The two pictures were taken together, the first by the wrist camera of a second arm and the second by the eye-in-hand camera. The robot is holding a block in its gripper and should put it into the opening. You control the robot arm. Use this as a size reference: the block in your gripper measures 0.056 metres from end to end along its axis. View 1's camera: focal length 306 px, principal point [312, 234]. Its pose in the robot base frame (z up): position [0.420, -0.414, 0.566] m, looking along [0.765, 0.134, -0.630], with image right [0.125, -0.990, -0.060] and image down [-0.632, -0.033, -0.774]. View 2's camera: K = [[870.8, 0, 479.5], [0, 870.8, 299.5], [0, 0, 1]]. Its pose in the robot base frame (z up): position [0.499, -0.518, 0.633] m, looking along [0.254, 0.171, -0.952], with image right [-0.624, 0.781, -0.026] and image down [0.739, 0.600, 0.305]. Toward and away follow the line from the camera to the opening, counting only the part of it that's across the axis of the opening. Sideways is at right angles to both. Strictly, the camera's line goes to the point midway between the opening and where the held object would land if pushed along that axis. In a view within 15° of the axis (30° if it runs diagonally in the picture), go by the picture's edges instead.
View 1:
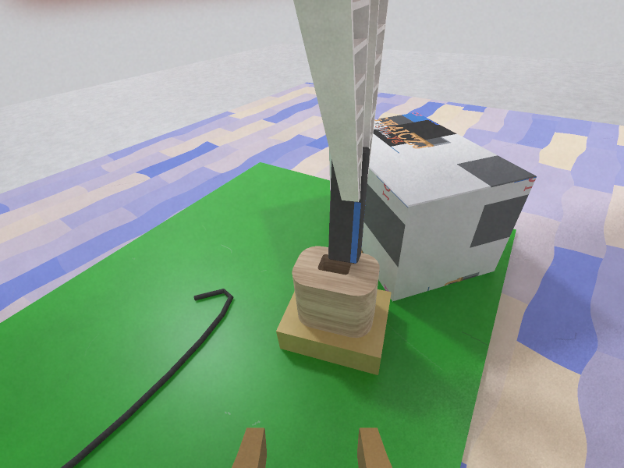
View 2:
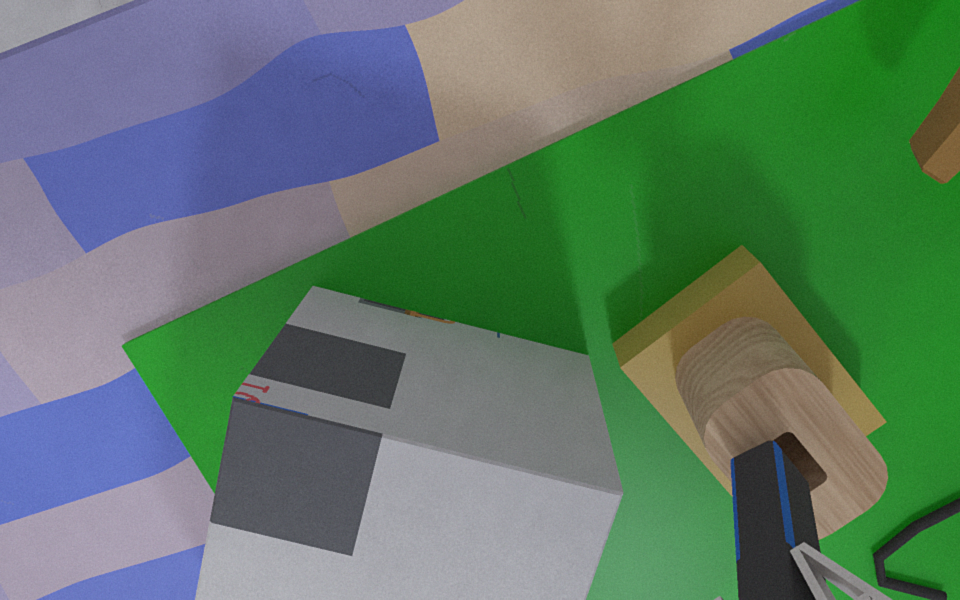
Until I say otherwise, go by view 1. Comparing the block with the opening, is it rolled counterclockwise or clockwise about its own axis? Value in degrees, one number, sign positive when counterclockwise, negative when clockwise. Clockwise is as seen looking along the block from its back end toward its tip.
-1

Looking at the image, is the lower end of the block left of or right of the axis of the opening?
right

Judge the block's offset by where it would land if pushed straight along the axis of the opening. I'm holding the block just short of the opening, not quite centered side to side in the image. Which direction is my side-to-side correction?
Leftward.

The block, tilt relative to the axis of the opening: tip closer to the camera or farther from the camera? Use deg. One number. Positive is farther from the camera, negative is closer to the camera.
-15

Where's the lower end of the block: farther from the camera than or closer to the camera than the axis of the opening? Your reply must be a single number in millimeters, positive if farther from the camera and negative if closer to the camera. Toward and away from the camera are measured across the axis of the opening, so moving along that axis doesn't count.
2.0

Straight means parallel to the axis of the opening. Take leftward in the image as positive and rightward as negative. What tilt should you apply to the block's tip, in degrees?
-3°

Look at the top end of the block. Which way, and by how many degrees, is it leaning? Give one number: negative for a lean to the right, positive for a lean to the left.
-3°
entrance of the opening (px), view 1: [335, 264]
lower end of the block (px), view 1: [344, 257]
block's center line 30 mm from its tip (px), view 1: [348, 203]
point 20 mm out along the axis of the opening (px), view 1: [334, 234]
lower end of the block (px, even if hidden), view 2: [769, 470]
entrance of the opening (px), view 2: [787, 469]
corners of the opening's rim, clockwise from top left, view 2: [744, 460], [789, 428], [830, 478], [785, 508]
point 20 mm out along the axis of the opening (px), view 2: [817, 516]
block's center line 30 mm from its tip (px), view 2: [780, 566]
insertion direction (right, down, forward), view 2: [0.03, -0.30, 0.95]
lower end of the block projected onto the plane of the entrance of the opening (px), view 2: [765, 464]
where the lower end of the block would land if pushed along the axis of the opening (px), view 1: [344, 261]
